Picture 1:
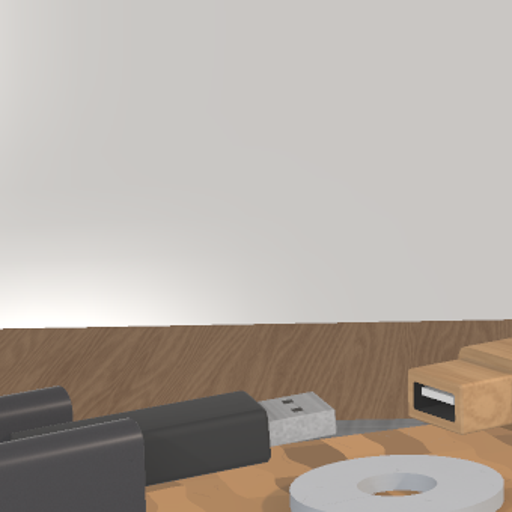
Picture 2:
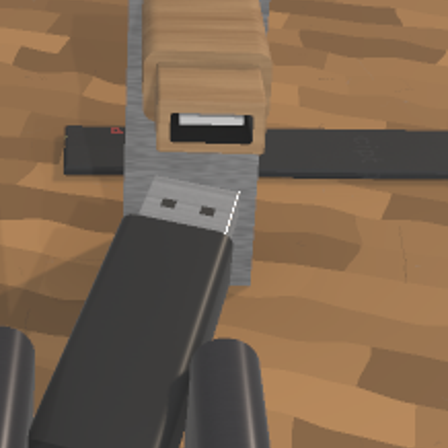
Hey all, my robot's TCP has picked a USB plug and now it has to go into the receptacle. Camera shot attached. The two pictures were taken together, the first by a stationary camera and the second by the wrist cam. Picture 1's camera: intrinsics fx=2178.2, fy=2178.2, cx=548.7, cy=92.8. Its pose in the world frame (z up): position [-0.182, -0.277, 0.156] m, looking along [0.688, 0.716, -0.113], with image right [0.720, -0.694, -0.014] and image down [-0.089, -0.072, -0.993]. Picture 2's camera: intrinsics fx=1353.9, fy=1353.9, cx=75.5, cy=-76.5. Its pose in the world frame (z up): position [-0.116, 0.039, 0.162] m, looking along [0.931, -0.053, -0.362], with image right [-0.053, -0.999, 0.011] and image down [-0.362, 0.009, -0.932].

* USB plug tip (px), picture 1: (325, 412)
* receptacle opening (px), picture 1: (433, 401)
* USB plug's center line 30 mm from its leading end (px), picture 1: (153, 445)
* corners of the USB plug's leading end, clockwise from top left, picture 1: (313, 390), (335, 408), (337, 434), (315, 415)
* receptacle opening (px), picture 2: (211, 128)
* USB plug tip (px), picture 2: (196, 196)
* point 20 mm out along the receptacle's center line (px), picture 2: (219, 201)
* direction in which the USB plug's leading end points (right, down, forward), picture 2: [0.29, -0.40, 0.87]
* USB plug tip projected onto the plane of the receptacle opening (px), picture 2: (190, 121)
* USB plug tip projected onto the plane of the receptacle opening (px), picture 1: (423, 392)
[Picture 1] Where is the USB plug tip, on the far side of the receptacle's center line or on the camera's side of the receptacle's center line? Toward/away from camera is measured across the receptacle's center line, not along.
far side
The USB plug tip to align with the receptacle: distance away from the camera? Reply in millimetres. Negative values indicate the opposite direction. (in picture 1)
-2.8
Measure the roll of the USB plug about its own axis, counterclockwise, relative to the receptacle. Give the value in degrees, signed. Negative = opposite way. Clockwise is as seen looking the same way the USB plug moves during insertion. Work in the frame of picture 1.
-1
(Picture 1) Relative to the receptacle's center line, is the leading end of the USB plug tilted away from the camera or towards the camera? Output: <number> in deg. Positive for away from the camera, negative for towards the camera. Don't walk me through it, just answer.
-15
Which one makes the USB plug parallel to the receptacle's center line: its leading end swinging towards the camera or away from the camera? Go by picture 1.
away
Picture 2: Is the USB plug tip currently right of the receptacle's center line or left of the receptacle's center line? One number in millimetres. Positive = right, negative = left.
-3.1
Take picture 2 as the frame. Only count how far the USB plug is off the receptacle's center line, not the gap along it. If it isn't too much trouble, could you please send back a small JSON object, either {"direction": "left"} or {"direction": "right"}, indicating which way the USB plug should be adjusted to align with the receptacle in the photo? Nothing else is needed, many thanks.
{"direction": "right"}
